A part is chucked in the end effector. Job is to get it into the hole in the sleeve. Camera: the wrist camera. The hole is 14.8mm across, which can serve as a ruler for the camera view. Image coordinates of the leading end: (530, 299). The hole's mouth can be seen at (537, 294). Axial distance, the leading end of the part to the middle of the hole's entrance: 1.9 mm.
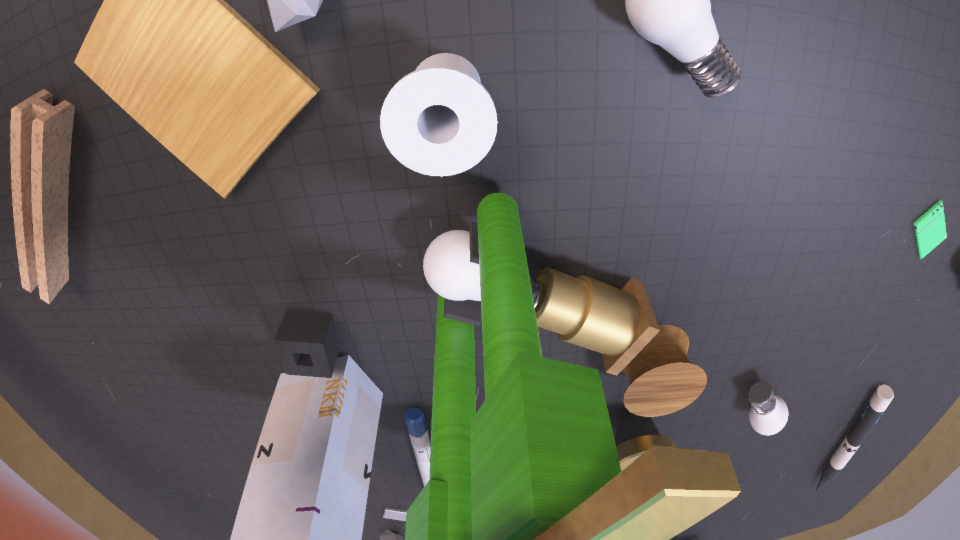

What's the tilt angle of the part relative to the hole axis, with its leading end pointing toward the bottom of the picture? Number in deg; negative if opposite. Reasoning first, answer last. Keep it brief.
Leading end at (530, 299)
30 mm back along its center line: (455, 263)
If it were straight, that would be at (451, 270)
The difference has a component of 8.2 px toward the top of the picture
At about 3.04 px/mm, that's 8.2 / 3.04 = 2.7 mm
Its back end leans asin(2.7 / 30) = 5° that way, so its leading end points toward the bottom of the picture
Answer: 5

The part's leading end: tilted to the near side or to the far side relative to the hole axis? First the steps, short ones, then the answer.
Leading end at (530, 299)
30 mm back along its center line: (455, 263)
If it were straight, that would be at (451, 270)
The difference has a component of 1.4 px to the near side
At about 0.65 px/mm, that's 1.4 / 0.65 = 2.2 mm
Its back end leans asin(2.2 / 30) = 4° that way, so its leading end points to the far side
Answer: Far side

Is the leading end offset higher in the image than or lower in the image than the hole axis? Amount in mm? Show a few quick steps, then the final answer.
Leading end at (530, 299), hole at (537, 294)
Gap along the axis ≈ 1.9 mm
Pushed straight in, it lands at (535, 300)
Its miss has a component of 6.3 px toward the bottom of the picture
Scale that way ≈ 2.86 px/mm
Offset = 6.3 / 2.86 = 2.2 mm
Answer: 2.2 mm lower

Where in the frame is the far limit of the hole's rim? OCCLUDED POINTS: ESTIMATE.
(529, 292)

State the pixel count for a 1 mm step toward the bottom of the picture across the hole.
2.9
